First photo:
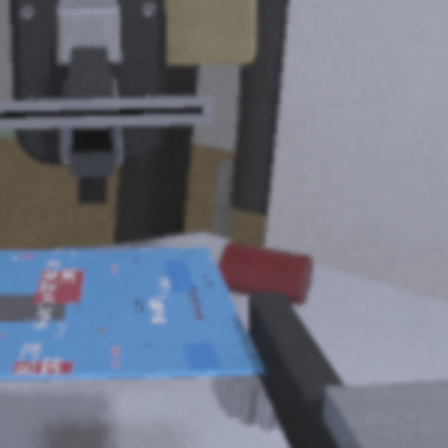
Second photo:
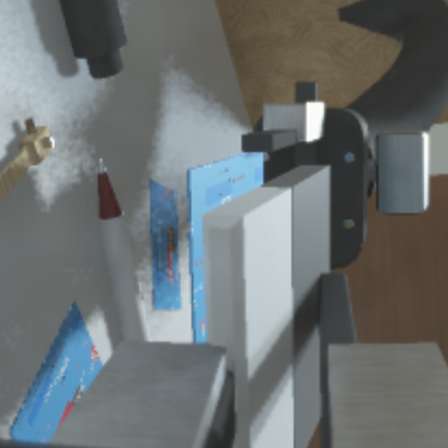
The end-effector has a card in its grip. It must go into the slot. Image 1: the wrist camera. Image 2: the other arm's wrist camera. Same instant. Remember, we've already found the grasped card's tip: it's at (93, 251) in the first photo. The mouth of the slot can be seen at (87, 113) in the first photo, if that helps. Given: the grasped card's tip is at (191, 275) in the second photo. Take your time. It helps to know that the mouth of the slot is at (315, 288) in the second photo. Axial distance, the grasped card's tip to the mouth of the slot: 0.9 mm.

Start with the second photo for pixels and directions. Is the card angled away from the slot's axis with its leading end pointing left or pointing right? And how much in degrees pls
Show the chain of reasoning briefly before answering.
Leading end at (191, 275)
10 mm back along its center line: (202, 267)
If it were straight, that would be at (205, 266)
The difference has a component of 2.5 px left
At about 3.48 px/mm, that's 2.5 / 3.48 = 0.7 mm
Its back end leans asin(0.7 / 10) = 4° that way, so its leading end points right
Final answer: 4° right
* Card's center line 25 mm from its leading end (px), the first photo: (91, 277)
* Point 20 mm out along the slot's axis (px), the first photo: (87, 113)
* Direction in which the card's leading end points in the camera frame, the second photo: [-0.14, 0.11, -0.98]
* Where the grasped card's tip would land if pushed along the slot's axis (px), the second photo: (189, 276)
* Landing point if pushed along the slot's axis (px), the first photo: (93, 250)

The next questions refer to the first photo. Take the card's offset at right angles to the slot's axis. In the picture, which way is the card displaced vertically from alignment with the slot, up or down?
Down

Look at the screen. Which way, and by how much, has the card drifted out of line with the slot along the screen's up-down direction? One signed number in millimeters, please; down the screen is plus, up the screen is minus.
+32.5 mm
